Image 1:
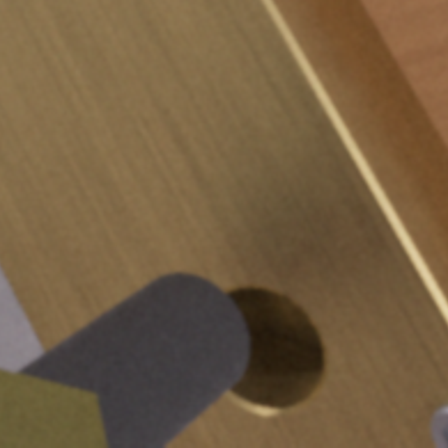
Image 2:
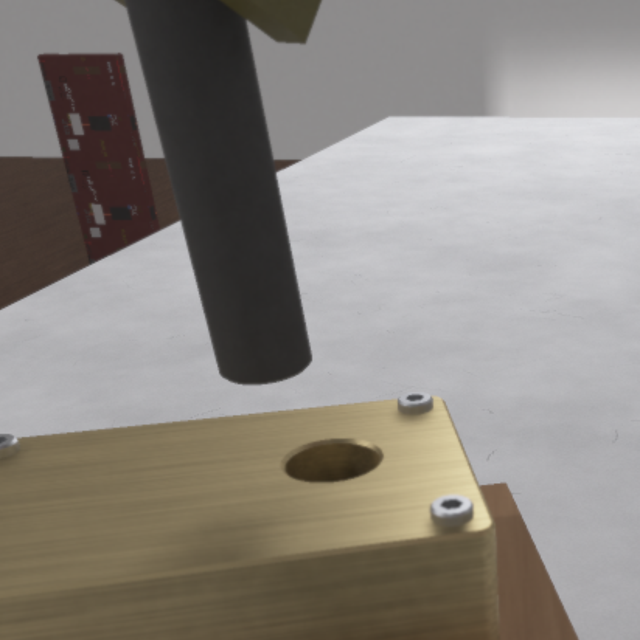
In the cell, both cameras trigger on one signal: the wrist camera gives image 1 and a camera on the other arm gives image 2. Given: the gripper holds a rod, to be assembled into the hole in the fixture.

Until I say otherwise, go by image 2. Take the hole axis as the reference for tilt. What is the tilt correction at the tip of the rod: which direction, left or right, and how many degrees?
Left, 3°
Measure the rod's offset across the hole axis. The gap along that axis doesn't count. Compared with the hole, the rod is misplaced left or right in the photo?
Left
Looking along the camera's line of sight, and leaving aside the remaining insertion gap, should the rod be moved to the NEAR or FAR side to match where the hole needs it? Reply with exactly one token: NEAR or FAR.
NEAR
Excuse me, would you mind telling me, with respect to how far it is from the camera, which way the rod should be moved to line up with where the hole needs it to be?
Nearer the camera
